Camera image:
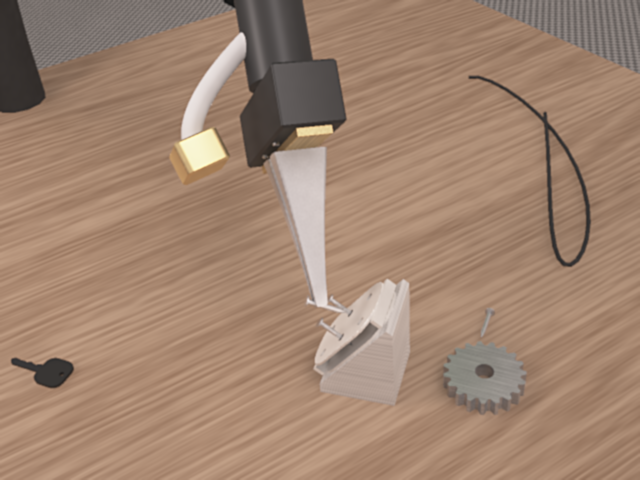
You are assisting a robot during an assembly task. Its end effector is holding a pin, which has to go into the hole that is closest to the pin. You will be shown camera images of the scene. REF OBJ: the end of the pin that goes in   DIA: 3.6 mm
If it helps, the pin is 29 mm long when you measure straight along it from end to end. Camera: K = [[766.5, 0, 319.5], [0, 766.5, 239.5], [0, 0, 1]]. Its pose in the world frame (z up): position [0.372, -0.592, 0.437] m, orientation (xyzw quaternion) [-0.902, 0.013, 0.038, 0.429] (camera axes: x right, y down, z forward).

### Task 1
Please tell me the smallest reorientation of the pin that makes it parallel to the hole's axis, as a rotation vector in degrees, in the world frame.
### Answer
[-5, 14, -12]
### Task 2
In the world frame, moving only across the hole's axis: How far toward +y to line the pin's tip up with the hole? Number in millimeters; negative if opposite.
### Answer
-2.4
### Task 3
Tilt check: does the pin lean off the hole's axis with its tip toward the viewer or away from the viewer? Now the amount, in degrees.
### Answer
2 deg away
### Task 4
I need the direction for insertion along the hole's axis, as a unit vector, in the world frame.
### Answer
[0.76, -0.23, -0.61]
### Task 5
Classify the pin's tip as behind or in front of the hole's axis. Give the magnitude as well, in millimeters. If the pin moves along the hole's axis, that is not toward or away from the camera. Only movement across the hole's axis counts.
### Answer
Hard to tell from this view: somewhere between 4.0 mm in front and 7.0 mm behind. A closer look or another angle would help.
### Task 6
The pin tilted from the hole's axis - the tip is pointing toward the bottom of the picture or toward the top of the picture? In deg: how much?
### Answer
19 deg up
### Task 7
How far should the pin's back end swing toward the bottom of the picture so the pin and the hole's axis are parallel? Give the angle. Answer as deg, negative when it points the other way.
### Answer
-19
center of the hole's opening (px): (360, 321)
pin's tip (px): (346, 312)
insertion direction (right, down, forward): [0.80, 0.57, 0.16]
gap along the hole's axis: 10.7 mm
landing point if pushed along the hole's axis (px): (358, 321)
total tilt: 19 deg
